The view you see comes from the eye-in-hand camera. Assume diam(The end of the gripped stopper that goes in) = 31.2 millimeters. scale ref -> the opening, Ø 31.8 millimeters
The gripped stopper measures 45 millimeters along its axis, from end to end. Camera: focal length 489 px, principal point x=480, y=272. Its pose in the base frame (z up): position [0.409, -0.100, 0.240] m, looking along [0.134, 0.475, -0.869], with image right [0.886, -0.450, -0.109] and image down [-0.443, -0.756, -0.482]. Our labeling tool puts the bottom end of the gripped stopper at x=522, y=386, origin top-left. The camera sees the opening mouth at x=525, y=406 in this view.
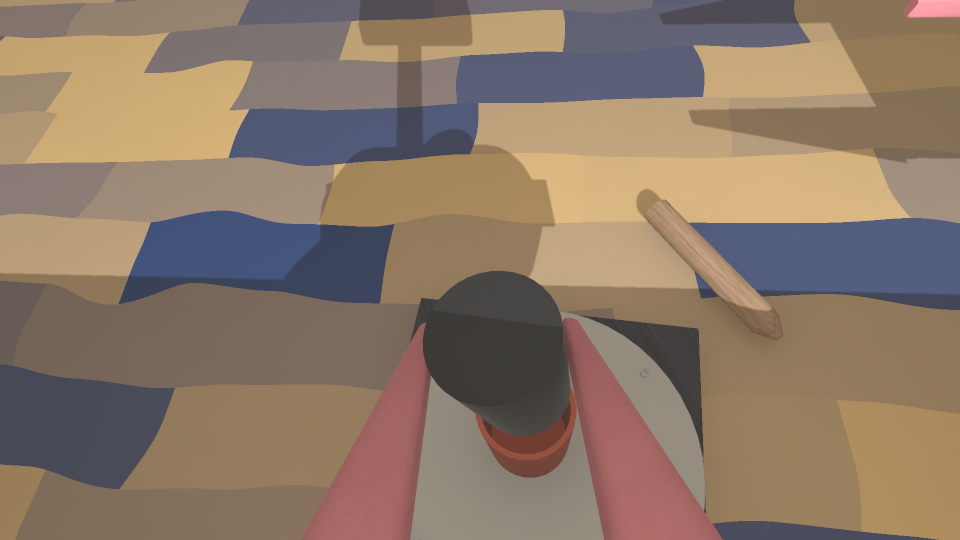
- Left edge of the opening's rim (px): x=480, y=407
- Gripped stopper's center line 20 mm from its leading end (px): x=510, y=367
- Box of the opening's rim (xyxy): [480, 363, 570, 454]
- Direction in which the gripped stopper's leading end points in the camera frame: [0.24, 0.47, 0.85]
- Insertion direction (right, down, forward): [0.11, 0.48, 0.87]
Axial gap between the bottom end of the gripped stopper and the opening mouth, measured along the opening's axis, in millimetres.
Hard to tell when looking along the axis: probably 21 to 40 mm. A look from the side would settle it.
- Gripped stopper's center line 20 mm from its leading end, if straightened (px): x=520, y=366
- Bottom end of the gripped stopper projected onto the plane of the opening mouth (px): x=525, y=407
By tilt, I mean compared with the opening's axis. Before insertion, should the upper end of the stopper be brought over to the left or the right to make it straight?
right
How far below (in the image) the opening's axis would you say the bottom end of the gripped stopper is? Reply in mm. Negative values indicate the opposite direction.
0.2
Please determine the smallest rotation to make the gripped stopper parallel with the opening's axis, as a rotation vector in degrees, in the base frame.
[3, 7, 0]
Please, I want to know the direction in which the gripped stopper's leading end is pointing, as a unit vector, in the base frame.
[0.12, -0.06, -0.99]
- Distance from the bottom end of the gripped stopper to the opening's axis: 0.2 mm
